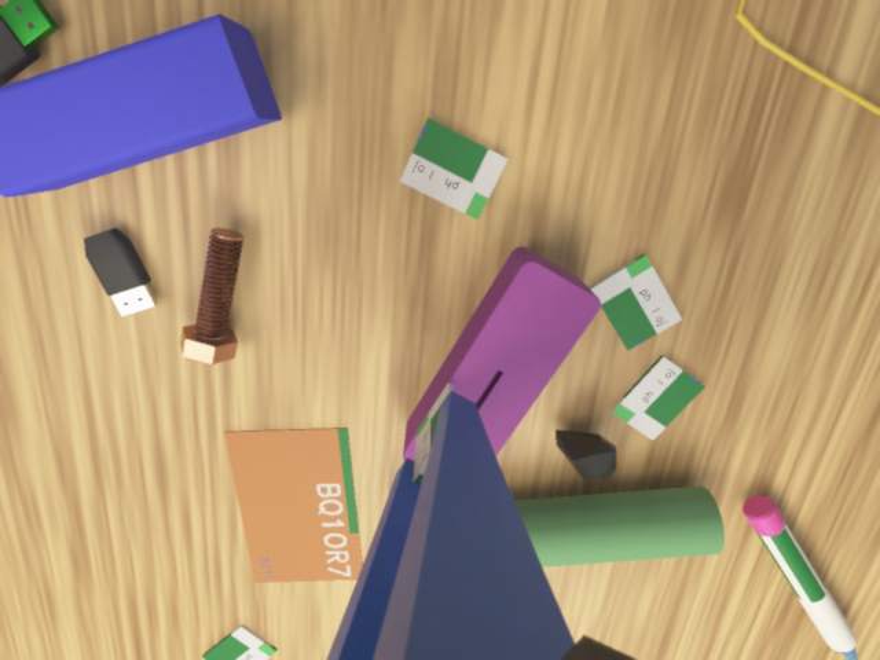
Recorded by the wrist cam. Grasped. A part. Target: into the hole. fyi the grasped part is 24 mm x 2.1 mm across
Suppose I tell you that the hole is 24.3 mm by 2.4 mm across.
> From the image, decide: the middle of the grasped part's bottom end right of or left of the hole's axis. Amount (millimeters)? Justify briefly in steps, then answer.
Leading end at (434, 408), hole at (484, 396)
Gap along the axis ≈ 0.2 mm
Pushed straight in, it lands at (434, 407)
Its miss has a component of 49.9 px left
Scale that way ≈ 2.66 px/mm
Offset = 49.9 / 2.66 = 18.8 mm
So: Left, 18.8 mm
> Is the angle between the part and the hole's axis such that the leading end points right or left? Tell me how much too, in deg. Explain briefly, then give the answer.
Leading end at (434, 408)
10 mm back along its center line: (434, 421)
If it were straight, that would be at (434, 421)
The difference has a component of 0.1 px right
At about 2.78 px/mm, that's 0.1 / 2.78 = 0.0 mm
Its back end leans asin(0.0 / 10) = 0° that way
So: 0°
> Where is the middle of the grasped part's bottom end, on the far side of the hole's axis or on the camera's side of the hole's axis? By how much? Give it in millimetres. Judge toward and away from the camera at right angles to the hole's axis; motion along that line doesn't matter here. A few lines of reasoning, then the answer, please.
Leading end at (434, 408), hole at (484, 396)
Gap along the axis ≈ 0.2 mm
Pushed straight in, it lands at (434, 407)
Its miss has a component of 7.4 px away from the camera
Scale that way ≈ 2.36 px/mm
Offset = 7.4 / 2.36 = 3.1 mm
So: Far side, 3.1 mm
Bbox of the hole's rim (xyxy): [464, 369, 503, 423]
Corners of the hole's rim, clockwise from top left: (498, 369), (503, 372), (470, 423), (464, 420)
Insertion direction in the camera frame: [0.00, -0.35, 0.94]
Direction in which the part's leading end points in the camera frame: [-0.01, -0.35, 0.94]
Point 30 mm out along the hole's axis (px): (491, 440)
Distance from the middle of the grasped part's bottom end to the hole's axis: 19.0 mm
